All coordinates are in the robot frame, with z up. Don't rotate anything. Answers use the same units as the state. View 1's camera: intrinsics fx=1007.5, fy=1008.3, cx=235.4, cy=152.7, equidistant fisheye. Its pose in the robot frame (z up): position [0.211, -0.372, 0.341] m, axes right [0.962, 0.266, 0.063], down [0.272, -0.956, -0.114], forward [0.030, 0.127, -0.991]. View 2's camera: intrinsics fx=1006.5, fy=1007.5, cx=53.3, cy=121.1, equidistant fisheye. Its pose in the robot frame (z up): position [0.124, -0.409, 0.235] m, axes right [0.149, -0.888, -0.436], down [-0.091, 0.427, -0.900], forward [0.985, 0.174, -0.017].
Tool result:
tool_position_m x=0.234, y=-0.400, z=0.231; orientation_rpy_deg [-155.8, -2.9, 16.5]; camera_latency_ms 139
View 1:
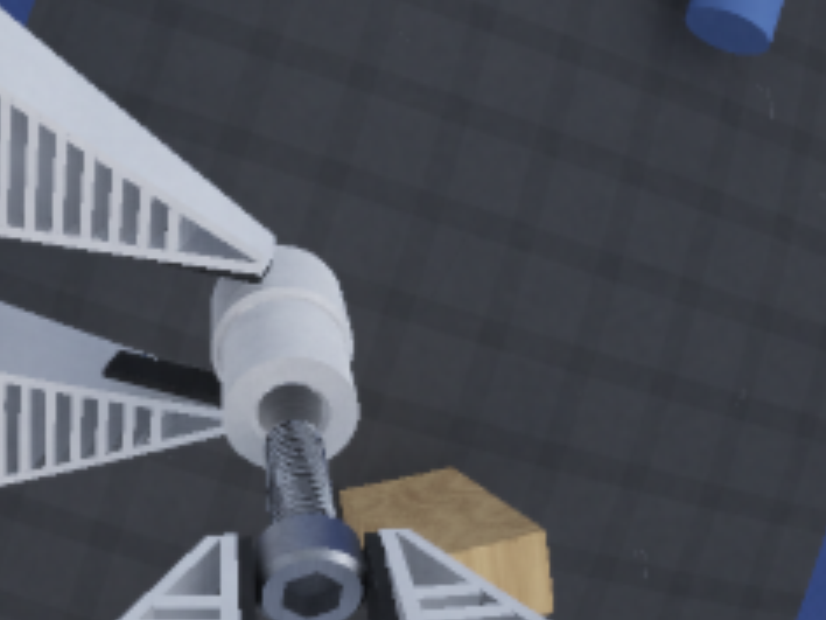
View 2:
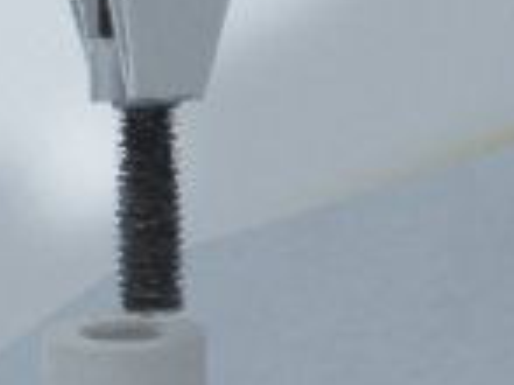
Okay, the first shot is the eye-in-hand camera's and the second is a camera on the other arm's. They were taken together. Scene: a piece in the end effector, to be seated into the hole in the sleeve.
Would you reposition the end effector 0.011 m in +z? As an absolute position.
x=0.234, y=-0.400, z=0.242
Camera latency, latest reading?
139 ms
